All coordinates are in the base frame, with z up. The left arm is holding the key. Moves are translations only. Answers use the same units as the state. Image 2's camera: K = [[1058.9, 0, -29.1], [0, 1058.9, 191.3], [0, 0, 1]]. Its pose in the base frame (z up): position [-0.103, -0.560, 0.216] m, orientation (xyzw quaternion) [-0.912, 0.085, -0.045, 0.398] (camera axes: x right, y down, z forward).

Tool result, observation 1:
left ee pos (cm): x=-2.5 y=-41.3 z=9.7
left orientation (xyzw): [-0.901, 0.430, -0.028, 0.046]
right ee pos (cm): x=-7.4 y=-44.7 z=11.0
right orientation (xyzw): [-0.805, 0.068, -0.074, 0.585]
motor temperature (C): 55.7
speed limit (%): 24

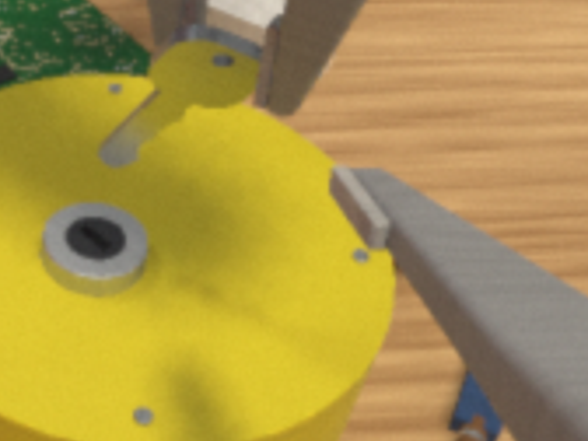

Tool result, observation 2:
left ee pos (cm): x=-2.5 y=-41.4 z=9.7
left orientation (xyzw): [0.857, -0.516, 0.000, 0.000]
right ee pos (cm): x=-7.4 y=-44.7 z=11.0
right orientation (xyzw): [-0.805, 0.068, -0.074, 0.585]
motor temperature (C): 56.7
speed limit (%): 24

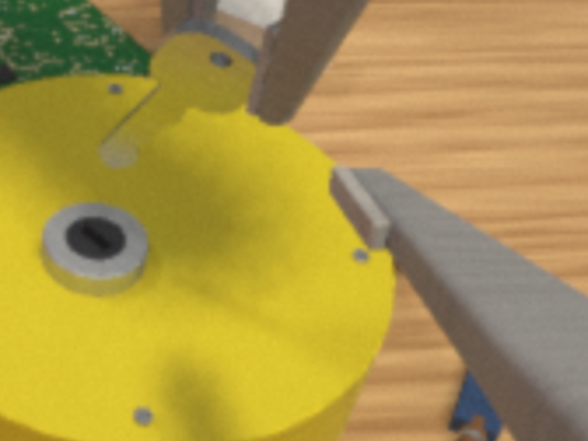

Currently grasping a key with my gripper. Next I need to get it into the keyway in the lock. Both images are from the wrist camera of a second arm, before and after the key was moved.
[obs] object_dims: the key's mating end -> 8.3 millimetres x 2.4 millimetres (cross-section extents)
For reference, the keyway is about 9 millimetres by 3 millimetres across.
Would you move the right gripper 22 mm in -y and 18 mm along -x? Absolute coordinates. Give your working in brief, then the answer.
Now at x=-7.4 y=-44.7 z=11.0
Move by x=-1.8 y=-2.2 z=0.0
x: -7.4 - 1.8 = -9.2
y: -44.7 - 2.2 = -46.9
z: 11.0 + 0.0 = 11.0
Answer: x=-9.2 y=-46.9 z=11.0
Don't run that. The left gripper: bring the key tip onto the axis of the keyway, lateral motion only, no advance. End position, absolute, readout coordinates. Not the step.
x=-2.6 y=-41.5 z=9.7
